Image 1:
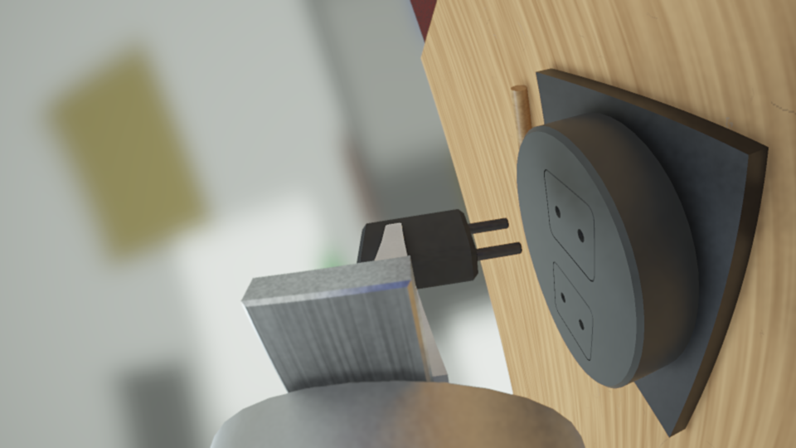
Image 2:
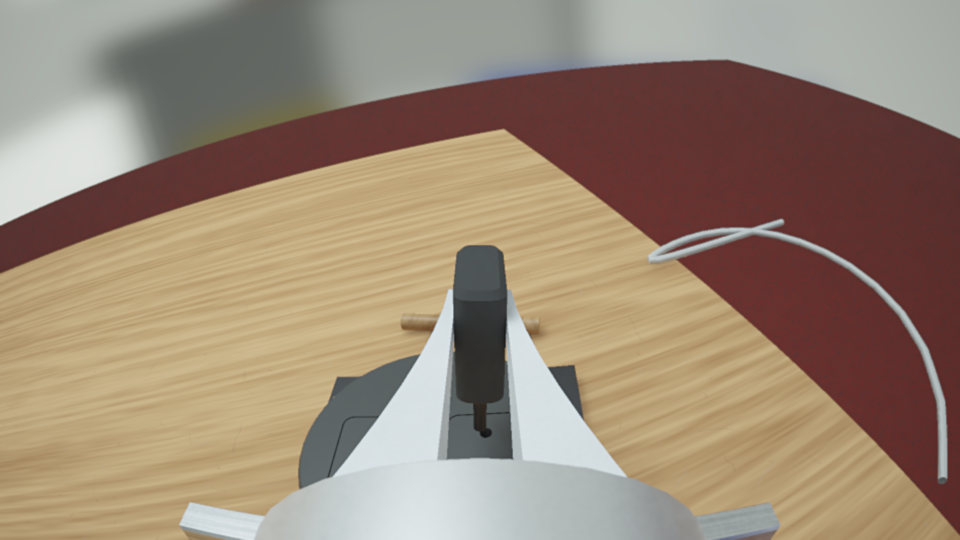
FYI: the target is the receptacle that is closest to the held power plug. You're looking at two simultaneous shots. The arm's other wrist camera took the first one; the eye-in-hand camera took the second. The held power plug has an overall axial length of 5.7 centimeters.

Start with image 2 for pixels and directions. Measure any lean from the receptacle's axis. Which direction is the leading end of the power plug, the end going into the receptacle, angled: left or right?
left

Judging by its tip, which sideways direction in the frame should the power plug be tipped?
Right

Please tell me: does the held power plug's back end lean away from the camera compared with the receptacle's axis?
yes

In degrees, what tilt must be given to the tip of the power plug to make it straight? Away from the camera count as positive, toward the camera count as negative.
+5°

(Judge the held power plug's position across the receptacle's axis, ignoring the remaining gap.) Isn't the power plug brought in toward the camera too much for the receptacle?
No

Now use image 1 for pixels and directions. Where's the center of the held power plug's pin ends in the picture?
[514, 234]

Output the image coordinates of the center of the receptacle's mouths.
[568, 223]

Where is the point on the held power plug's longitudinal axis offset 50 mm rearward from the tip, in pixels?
[379, 255]

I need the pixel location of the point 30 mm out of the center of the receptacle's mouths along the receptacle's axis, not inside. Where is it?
[494, 247]

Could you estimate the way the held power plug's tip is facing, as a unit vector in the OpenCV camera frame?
[0.98, -0.15, -0.08]

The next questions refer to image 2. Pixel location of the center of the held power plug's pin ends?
[480, 409]

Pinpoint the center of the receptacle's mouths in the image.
[485, 452]

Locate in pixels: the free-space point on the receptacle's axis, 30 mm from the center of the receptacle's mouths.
[476, 400]

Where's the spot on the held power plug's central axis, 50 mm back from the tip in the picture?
[480, 285]

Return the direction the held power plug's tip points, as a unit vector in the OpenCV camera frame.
[0.00, 0.89, 0.45]

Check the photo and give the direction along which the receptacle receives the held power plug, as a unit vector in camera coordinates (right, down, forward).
[0.11, 0.84, 0.53]

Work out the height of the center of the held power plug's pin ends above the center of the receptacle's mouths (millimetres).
21 mm

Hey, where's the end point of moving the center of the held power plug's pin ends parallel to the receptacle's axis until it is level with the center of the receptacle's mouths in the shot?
[485, 443]

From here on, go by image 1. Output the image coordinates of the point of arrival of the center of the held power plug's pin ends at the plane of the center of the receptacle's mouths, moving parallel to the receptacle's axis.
[564, 218]
